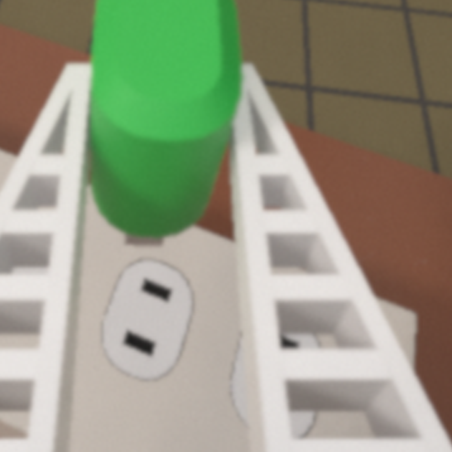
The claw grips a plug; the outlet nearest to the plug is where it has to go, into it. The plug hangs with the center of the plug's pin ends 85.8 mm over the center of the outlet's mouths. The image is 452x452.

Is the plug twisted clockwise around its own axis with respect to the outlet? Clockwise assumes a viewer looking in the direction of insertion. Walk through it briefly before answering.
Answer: Across its tip, its midline runs from (125, 200) to (162, 201)
Matched to the outlet, that would run from (127, 194) to (161, 208)
So it's rolled about 20° counterclockwise
So: No

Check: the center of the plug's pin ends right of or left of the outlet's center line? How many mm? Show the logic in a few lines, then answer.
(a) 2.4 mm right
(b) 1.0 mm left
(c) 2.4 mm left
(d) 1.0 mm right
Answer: Tip at (144, 201), outlet at (148, 316)
Gap along the axis ≈ 85.8 mm
Pushed straight in, it lands at (138, 343)
Its miss has a component of 9.3 px left
Scale that way ≈ 3.87 px/mm
Offset = 9.3 / 3.87 = 2.4 mm
So: c

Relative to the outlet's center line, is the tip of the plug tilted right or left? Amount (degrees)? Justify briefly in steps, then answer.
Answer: Tip at (144, 201)
50 mm back along its center line: (166, 42)
If it were straight, that would be at (151, 29)
The difference has a component of 15.5 px right
At about 8.15 px/mm, that's 15.5 / 8.15 = 1.9 mm
Its top leans asin(1.9 / 50) = 2° that way, so its tip points left
So: Left, 2°

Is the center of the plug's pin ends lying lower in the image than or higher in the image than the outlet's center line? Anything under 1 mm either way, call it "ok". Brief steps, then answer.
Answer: Tip at (144, 201), outlet at (148, 316)
Gap along the axis ≈ 85.8 mm
Pushed straight in, it lands at (138, 343)
Its miss has a component of 27.4 px down in the image
Scale that way ≈ 4.58 px/mm
Offset = 27.4 / 4.58 = 6.0 mm
So: Lower

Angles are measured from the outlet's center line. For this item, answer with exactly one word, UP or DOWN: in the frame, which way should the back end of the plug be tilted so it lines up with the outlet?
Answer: UP

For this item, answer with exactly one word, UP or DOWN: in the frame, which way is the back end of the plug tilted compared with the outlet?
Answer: DOWN
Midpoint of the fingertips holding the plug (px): (159, 77)
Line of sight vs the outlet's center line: 15°
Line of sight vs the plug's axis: 20°
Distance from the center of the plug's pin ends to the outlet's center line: 6.5 mm
